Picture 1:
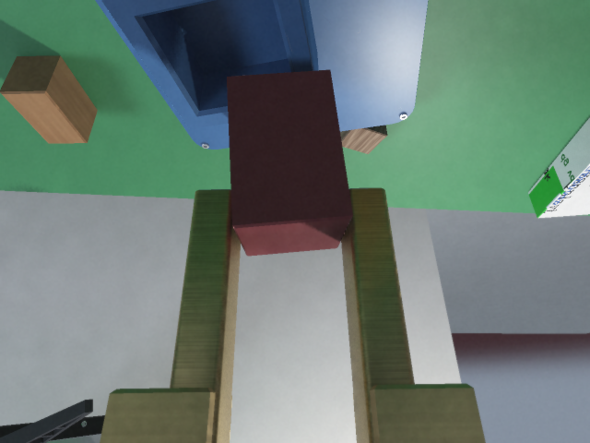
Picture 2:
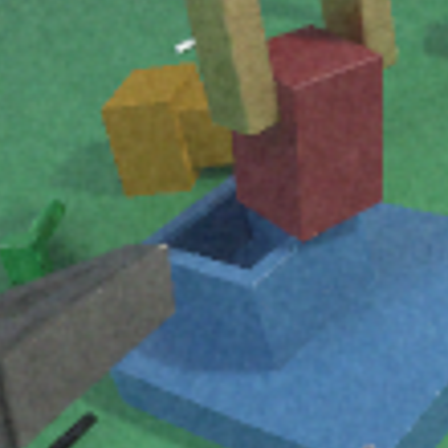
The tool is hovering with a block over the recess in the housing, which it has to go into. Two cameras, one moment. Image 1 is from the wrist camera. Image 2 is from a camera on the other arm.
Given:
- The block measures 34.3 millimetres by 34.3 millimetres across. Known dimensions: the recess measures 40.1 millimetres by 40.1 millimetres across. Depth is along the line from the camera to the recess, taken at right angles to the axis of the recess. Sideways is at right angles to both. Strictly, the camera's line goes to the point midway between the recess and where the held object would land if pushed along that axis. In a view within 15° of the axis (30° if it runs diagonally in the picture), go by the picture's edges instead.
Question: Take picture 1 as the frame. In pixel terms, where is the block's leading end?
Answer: (280, 104)

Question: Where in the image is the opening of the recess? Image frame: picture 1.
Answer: (228, 62)

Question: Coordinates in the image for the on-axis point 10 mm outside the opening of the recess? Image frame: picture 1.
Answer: (225, 83)

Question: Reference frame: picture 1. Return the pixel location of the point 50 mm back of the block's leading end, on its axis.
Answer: (292, 231)

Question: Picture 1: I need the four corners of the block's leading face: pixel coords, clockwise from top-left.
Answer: (228, 76), (328, 69), (320, 126), (241, 132)

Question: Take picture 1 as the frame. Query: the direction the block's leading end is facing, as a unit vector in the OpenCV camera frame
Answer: [-0.09, -0.94, 0.33]

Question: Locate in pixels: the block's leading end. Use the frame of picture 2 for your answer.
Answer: (309, 202)

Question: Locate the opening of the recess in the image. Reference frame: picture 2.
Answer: (244, 222)

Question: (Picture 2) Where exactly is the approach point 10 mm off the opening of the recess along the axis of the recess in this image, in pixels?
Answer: (237, 196)

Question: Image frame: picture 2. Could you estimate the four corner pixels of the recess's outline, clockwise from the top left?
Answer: (162, 241), (240, 184), (326, 203), (249, 266)

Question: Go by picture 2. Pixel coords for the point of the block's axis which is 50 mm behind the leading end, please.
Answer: (304, 61)

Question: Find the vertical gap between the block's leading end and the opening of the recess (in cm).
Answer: 0.4 cm

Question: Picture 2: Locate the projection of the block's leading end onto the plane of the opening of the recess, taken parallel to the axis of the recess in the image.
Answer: (311, 211)

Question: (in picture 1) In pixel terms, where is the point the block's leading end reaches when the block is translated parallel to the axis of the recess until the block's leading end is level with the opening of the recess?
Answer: (280, 97)

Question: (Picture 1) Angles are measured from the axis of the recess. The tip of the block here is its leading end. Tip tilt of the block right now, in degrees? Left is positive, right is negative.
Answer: +6°

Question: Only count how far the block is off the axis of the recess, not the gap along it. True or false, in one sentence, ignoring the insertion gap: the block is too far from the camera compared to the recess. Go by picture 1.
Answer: True, it is too far from the camera.

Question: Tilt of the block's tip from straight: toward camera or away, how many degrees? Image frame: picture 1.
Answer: Toward, 7°

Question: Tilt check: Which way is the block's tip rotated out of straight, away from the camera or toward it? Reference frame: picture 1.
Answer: The tip is rotated 7° toward the camera.

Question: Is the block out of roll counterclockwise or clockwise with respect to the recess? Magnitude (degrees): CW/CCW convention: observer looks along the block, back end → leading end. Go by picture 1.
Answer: clockwise, 12°

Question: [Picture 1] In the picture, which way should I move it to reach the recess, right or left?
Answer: left

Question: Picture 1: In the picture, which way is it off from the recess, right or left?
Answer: right

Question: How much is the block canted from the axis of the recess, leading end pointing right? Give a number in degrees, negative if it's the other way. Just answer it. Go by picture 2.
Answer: -8

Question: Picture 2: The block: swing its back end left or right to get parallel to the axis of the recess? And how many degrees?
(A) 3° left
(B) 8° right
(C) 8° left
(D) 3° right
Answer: C
